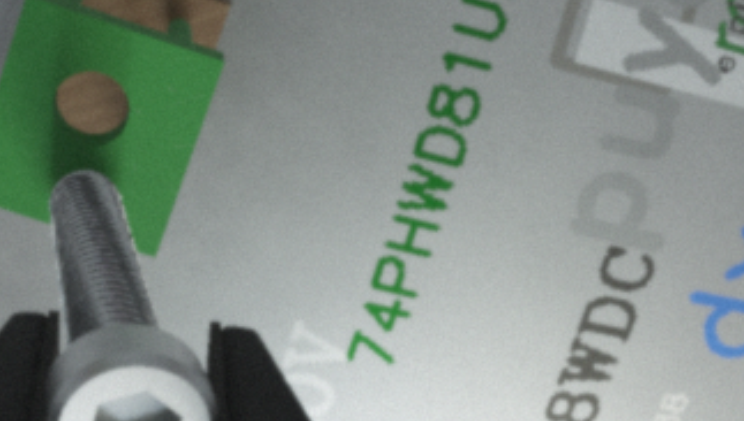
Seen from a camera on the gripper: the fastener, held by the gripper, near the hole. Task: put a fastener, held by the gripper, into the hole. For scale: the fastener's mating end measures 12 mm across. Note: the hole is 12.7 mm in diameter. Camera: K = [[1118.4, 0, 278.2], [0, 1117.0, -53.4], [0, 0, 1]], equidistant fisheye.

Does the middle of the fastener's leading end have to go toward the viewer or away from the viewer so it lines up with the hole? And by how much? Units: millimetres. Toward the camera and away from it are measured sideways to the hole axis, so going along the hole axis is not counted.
15 mm toward
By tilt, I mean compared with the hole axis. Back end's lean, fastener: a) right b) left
a
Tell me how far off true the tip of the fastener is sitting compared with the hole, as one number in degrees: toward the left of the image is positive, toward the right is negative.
8°
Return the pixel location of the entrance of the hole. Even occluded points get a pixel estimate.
(90, 109)
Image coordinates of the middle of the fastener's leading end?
(84, 202)
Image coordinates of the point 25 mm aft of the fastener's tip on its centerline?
(97, 261)
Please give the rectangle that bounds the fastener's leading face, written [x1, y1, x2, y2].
[50, 169, 119, 234]
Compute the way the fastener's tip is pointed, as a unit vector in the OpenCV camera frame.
[-0.23, -0.13, 0.96]
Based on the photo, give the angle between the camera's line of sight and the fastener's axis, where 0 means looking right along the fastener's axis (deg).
21
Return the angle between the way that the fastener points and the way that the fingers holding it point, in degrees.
11
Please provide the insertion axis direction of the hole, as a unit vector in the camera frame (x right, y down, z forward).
[-0.10, -0.11, 0.99]
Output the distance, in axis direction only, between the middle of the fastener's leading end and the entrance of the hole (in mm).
2
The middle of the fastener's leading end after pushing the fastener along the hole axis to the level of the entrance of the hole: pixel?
(85, 198)
